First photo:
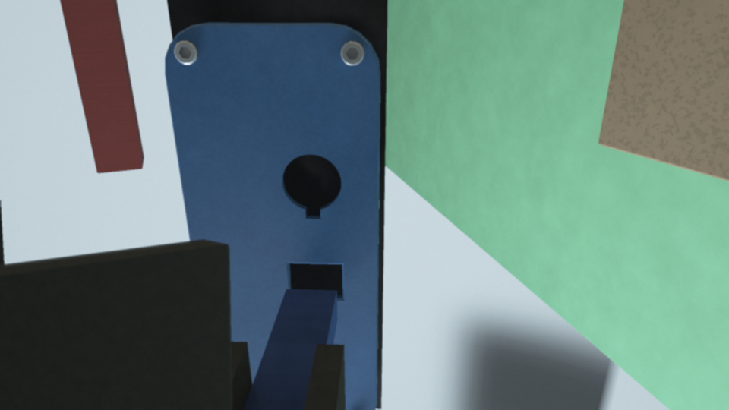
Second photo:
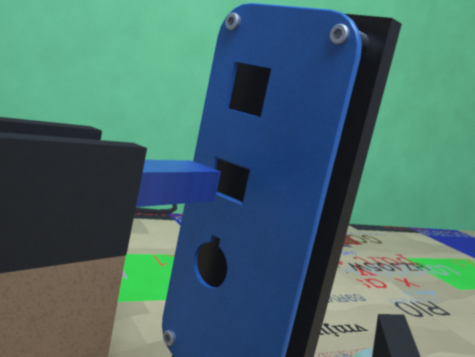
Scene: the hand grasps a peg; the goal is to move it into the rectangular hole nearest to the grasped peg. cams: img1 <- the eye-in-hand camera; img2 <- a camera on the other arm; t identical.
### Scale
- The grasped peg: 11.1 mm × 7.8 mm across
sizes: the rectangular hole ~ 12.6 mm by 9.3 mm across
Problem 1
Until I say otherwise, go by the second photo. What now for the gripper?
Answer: It's lined up and straight, so push it straight in.
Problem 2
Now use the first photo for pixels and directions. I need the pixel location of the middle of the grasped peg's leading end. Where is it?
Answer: (312, 304)
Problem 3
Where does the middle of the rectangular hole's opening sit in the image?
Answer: (315, 281)
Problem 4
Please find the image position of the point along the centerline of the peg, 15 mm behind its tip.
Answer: (300, 348)
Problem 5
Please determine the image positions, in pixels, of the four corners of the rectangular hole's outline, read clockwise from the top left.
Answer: (288, 264), (342, 265), (342, 299), (290, 297)
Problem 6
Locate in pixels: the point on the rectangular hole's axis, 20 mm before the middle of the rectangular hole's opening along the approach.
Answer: (302, 333)
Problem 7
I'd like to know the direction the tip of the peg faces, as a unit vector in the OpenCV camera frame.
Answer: [0.05, -0.39, 0.92]
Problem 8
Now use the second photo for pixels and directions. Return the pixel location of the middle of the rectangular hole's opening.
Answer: (227, 180)
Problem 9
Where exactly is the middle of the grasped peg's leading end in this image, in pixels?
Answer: (202, 180)
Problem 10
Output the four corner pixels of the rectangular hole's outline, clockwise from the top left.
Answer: (214, 157), (248, 170), (241, 203), (208, 189)
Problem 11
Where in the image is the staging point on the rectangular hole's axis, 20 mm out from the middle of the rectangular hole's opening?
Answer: (174, 181)
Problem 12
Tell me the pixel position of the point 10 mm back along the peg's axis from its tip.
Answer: (174, 181)
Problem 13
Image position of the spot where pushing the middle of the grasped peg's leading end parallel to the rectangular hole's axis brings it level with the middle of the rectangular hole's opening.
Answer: (226, 179)
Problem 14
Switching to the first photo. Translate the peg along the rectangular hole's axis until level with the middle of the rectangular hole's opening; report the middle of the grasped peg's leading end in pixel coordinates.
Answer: (317, 281)
